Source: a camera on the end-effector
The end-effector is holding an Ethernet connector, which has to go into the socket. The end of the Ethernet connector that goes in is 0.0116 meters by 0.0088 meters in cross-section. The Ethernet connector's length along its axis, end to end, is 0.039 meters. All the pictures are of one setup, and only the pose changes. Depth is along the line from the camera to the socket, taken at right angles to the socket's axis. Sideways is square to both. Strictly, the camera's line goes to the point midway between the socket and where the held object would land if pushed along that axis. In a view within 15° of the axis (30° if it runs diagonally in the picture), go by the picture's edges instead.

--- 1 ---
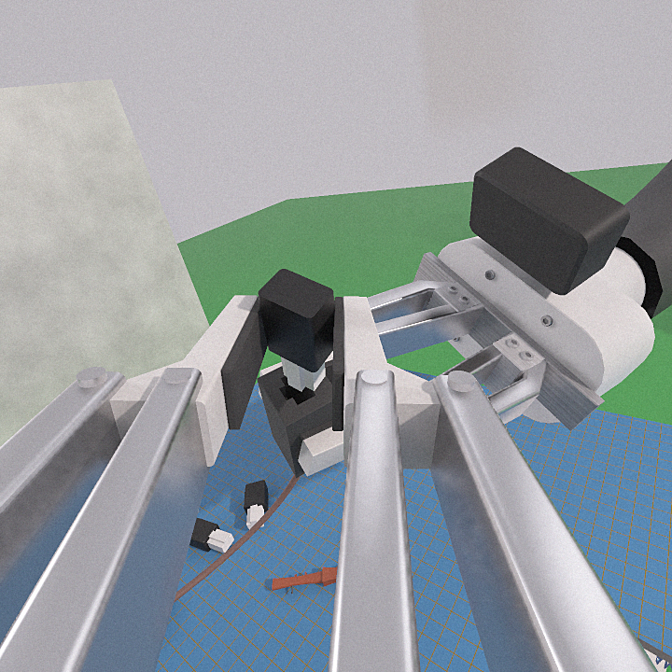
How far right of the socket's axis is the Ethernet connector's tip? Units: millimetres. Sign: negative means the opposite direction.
2.6
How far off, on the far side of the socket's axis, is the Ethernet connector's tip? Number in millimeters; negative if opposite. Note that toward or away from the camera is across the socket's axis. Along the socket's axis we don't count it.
1.0
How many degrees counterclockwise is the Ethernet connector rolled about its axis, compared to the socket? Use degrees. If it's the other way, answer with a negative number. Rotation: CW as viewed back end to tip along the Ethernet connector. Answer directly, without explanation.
27
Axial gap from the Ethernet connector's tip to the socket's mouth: 4.3 mm

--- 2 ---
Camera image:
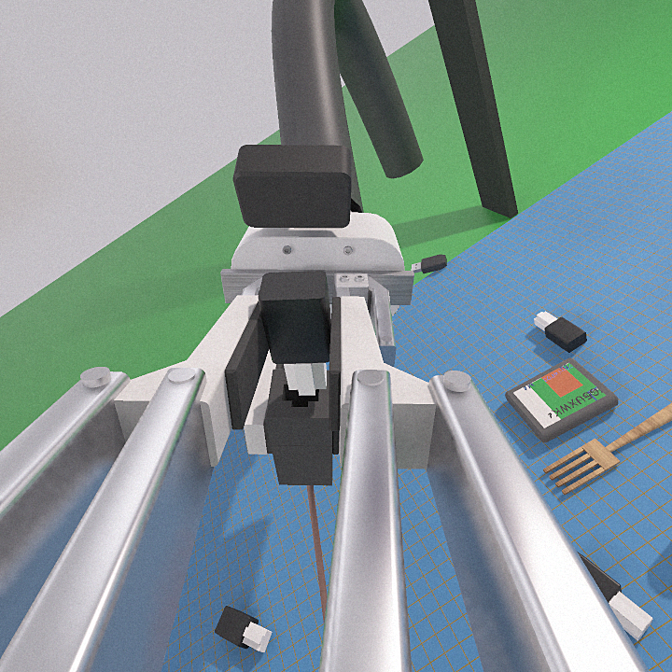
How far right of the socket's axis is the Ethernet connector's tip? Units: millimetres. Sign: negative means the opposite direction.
2.7
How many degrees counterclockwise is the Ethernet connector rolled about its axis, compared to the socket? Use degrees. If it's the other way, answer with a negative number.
0
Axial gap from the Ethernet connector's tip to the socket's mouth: 5.6 mm

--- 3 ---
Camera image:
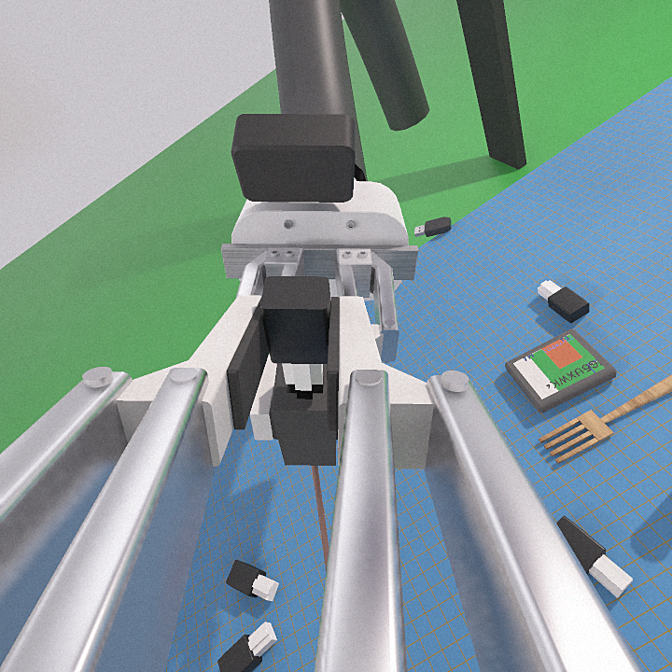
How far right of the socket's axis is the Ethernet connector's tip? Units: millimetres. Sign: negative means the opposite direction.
0.0
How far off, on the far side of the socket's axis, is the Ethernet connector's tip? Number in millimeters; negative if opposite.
0.0
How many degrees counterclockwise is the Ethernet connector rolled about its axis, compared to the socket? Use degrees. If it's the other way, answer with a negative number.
0
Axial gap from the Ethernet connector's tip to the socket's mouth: 5.1 mm

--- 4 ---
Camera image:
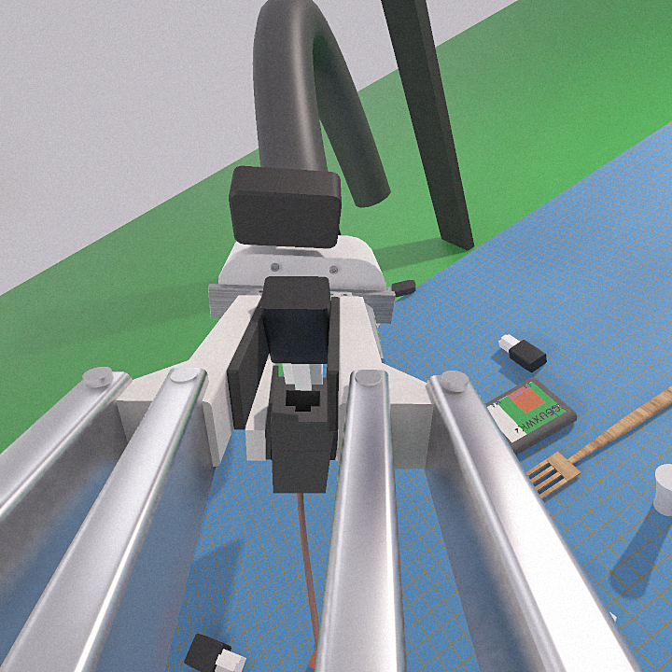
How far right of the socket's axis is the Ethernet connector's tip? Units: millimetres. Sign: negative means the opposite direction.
0.1
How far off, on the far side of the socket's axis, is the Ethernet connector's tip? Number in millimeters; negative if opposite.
0.0
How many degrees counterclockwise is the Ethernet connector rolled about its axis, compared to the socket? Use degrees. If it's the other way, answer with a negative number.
-3
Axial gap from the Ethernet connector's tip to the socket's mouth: 11.2 mm

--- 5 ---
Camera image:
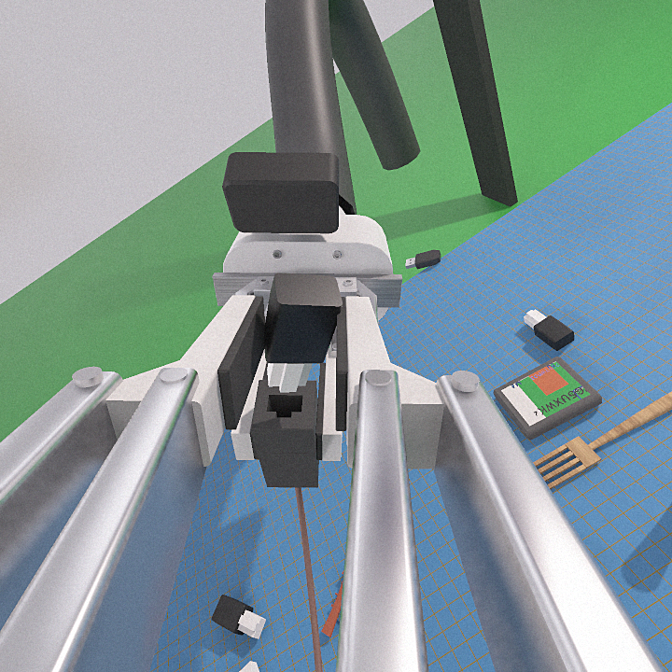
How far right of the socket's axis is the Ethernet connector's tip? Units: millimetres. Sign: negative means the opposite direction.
1.6
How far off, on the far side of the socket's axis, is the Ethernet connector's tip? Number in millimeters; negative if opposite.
0.2
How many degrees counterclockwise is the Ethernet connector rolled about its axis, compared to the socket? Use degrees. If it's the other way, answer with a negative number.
11
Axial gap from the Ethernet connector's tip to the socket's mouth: 13.7 mm

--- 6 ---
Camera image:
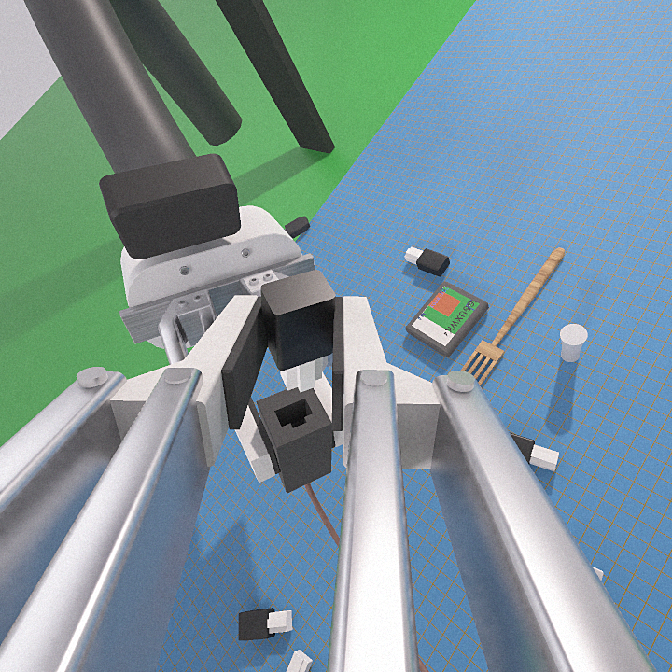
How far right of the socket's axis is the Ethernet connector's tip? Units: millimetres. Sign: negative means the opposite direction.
3.8
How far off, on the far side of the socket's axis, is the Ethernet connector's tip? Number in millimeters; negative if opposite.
2.3
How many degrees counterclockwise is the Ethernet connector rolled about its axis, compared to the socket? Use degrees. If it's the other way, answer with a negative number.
-1
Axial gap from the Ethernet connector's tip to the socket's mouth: 18.6 mm

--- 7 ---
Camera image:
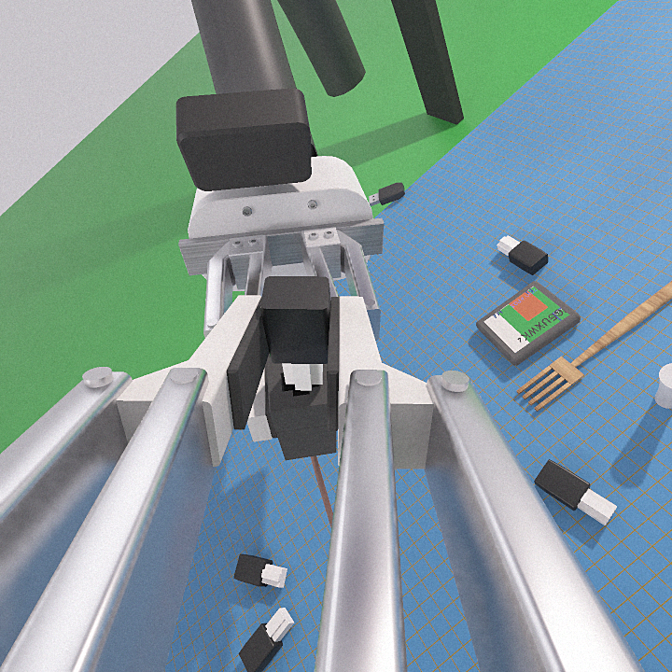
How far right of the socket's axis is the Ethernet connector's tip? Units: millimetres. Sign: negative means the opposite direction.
1.8
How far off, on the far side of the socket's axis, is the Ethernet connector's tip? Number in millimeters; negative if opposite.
0.5
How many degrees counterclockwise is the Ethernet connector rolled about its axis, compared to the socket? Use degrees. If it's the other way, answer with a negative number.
-9
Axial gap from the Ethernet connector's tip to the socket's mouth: 1.0 mm

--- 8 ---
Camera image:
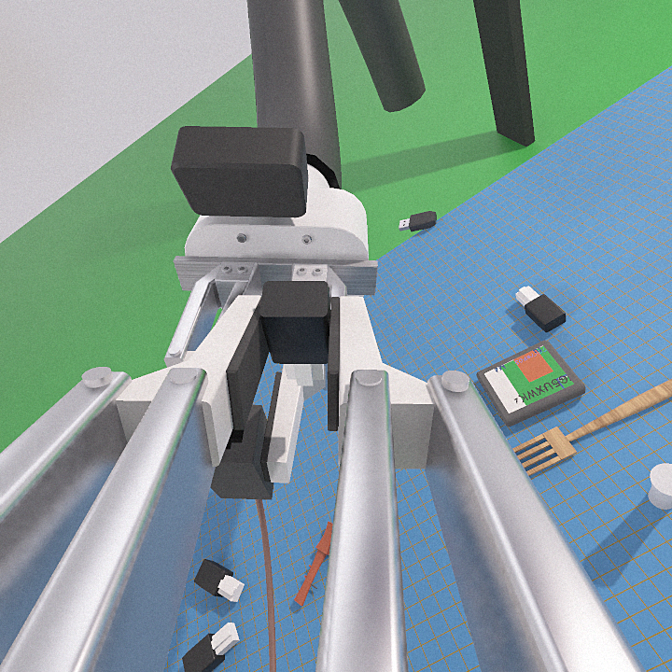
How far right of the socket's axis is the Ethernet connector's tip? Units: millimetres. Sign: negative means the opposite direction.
30.5
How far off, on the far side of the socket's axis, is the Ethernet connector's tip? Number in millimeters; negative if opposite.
6.4
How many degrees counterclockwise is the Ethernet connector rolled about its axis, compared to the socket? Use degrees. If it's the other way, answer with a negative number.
1
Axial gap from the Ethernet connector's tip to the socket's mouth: 10.0 mm
